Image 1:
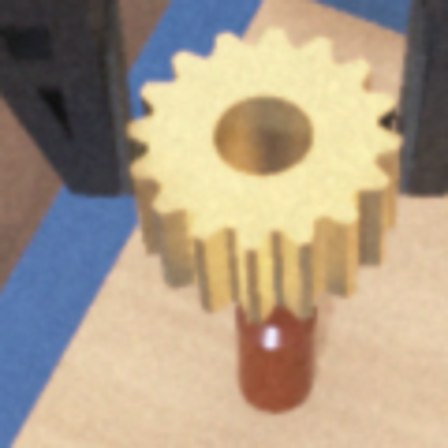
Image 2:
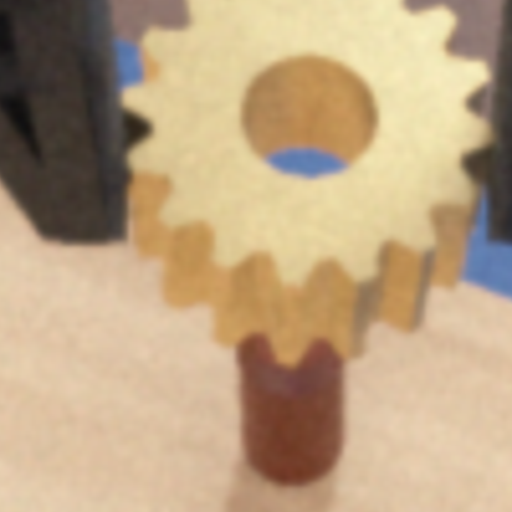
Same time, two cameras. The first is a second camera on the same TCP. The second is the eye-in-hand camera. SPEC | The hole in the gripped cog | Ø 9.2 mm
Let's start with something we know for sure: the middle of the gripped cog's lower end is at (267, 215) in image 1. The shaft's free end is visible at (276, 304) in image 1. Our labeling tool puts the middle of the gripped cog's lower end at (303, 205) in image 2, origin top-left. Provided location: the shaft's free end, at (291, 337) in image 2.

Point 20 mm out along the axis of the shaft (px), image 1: (277, 194)
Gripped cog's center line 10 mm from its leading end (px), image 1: (263, 146)
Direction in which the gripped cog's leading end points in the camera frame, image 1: [0.04, 0.39, 0.92]
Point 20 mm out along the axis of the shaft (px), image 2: (289, 187)
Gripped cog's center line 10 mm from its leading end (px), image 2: (308, 128)
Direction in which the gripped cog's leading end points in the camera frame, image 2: [-0.04, 0.24, 0.97]
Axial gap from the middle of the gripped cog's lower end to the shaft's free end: 17.1 mm
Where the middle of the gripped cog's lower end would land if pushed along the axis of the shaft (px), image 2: (303, 332)
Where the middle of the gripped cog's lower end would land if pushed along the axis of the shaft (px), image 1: (267, 307)
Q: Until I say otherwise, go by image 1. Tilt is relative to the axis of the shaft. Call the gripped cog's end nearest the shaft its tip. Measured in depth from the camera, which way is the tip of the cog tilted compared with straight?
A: Toward the camera
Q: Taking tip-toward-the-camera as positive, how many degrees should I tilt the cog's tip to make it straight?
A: -4 degrees
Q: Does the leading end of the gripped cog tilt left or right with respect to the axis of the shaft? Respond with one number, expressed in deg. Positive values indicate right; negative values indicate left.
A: +2
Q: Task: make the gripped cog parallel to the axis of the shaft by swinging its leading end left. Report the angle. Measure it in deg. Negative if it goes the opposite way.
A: +2
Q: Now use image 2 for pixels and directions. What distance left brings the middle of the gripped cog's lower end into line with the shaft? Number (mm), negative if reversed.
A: +0.9
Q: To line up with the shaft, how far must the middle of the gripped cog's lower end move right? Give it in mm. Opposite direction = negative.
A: -0.9
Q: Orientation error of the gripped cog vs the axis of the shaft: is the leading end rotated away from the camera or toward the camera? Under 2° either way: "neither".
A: Away
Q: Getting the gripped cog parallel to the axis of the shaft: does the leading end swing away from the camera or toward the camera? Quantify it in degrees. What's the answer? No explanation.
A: 4° toward
